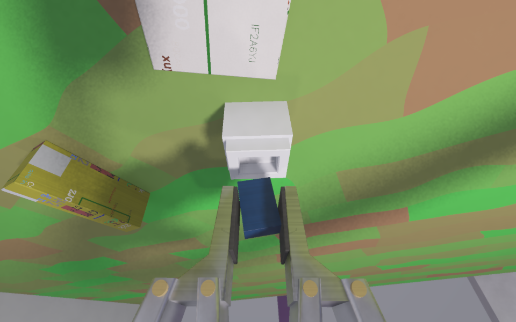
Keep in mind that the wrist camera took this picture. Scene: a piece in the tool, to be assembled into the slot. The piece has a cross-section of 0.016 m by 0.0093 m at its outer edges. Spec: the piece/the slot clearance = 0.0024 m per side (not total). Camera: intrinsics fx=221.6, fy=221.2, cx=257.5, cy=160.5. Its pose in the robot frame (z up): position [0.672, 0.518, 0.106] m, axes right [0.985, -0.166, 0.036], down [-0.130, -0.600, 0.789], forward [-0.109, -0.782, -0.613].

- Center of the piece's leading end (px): [253, 184]
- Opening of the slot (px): [258, 166]
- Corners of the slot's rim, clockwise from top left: [237, 158], [278, 157], [276, 172], [239, 174]
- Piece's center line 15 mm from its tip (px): [259, 212]
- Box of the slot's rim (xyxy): [237, 157, 278, 174]
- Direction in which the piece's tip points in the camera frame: [-0.17, -0.78, 0.61]
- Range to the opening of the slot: 11.8 cm
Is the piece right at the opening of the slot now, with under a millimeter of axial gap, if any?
No
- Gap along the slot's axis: 1.2 cm
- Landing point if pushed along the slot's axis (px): [253, 165]
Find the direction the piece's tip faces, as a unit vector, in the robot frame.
[-0.13, 0.02, -0.99]
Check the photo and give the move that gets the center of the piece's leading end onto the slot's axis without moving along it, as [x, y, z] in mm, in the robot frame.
[2.4, -1.2, 0.0]
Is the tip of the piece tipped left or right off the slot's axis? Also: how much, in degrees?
7 degrees left
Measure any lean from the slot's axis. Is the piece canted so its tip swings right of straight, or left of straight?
Left
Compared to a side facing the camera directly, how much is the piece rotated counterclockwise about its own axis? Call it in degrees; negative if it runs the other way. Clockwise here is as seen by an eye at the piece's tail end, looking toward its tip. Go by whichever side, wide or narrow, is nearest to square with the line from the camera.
-4
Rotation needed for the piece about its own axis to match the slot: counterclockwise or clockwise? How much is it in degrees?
0 degrees
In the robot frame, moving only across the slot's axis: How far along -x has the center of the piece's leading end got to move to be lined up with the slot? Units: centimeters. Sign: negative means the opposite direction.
-0.2
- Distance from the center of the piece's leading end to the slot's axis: 0.3 cm
